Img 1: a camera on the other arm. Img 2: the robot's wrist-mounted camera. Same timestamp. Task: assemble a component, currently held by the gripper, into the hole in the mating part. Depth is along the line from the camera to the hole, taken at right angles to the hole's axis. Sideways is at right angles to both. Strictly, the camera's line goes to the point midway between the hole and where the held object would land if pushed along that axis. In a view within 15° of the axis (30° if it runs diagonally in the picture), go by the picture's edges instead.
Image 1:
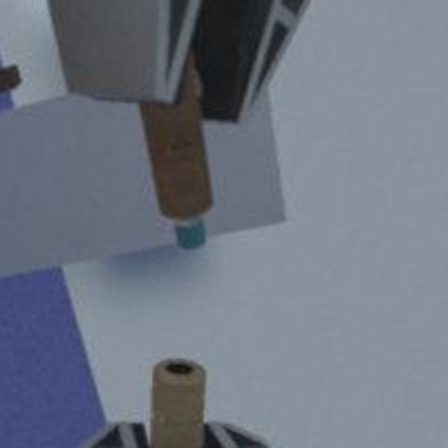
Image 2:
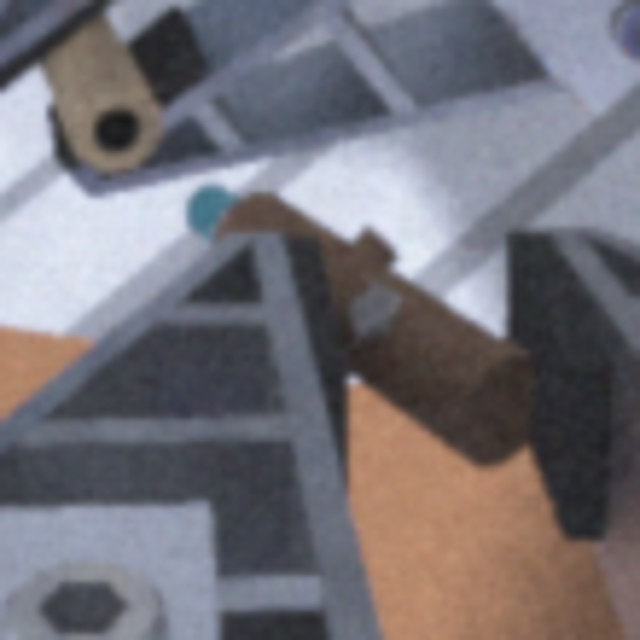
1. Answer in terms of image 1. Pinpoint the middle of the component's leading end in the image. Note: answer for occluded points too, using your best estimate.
(192, 241)
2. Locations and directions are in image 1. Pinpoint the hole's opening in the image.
(179, 368)
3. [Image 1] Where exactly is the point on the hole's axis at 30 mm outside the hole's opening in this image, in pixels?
(190, 159)
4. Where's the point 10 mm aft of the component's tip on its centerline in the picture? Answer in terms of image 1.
(180, 174)
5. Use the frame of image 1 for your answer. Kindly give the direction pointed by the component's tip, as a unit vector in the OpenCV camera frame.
[0.24, 0.82, 0.52]
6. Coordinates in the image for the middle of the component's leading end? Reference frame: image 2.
(205, 207)
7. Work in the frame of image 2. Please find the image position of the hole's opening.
(116, 130)
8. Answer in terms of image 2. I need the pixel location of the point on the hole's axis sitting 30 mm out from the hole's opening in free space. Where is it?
(202, 312)
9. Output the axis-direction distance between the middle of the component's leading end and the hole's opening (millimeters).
20
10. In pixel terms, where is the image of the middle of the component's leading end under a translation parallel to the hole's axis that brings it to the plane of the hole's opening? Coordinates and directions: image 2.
(148, 101)
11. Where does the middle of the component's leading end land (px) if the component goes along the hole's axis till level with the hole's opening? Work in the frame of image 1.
(184, 380)
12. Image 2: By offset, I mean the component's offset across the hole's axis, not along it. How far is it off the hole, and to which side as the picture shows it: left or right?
3 mm to the right
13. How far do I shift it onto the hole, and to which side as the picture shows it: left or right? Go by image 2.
3 mm to the left
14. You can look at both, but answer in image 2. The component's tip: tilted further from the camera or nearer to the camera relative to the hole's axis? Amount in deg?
10 deg nearer
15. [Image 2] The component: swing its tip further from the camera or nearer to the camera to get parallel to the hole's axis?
further
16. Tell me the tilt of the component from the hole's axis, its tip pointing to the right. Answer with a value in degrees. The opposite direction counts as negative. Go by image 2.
-18
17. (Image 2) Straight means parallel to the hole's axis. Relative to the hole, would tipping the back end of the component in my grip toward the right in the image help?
No
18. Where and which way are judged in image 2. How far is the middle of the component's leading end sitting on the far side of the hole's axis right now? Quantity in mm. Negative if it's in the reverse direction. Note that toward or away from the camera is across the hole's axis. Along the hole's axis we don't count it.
-1
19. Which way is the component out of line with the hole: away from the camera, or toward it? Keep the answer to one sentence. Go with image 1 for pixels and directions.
It is out of line toward the camera.
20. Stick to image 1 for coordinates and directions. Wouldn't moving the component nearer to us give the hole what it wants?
No
